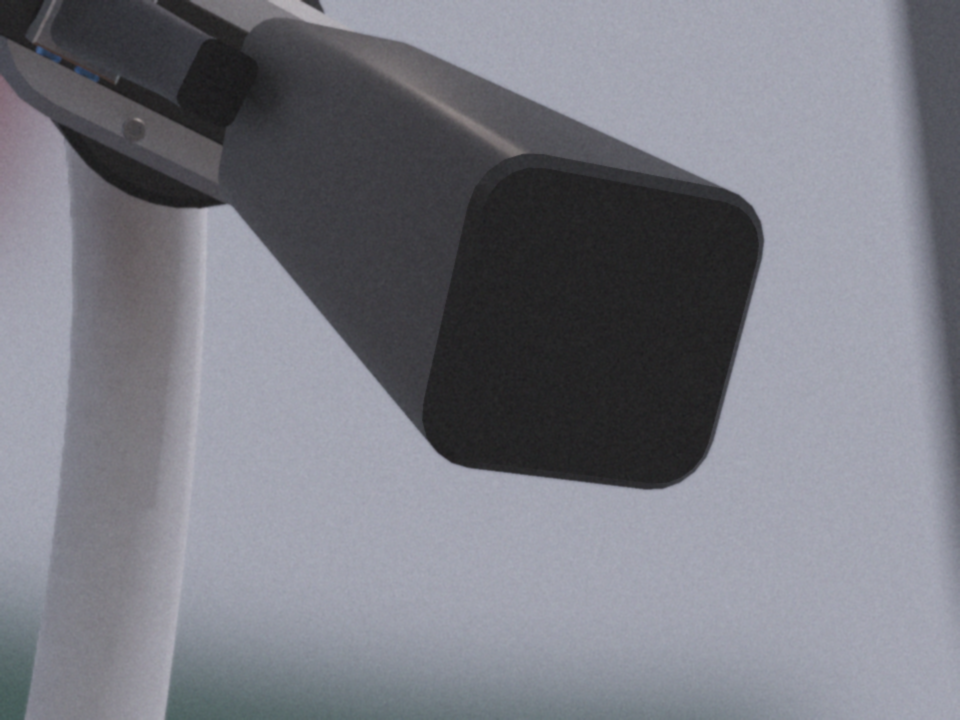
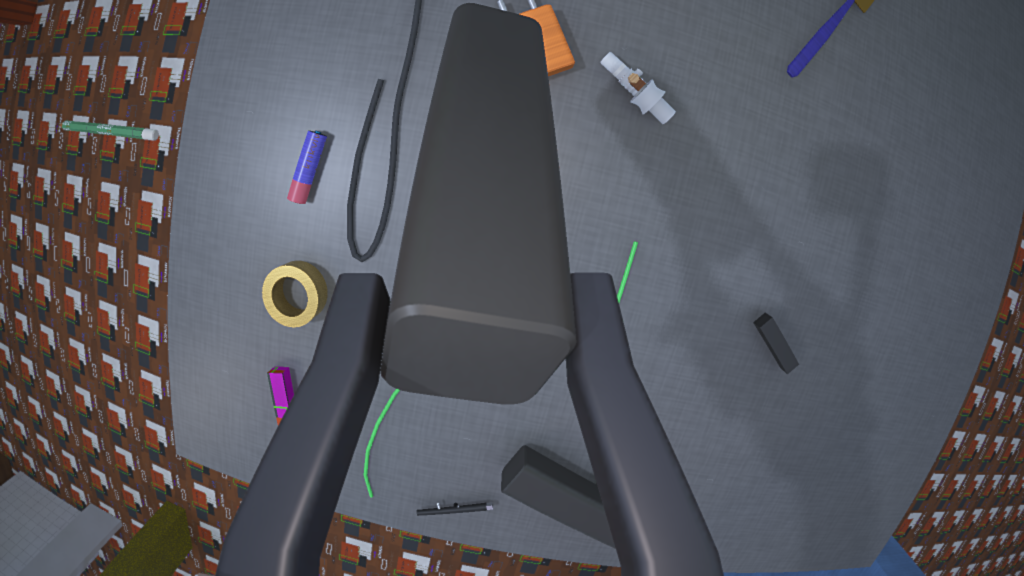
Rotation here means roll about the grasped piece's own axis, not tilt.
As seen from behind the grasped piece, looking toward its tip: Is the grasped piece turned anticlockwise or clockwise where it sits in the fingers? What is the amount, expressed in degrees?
Clockwise, 16 degrees
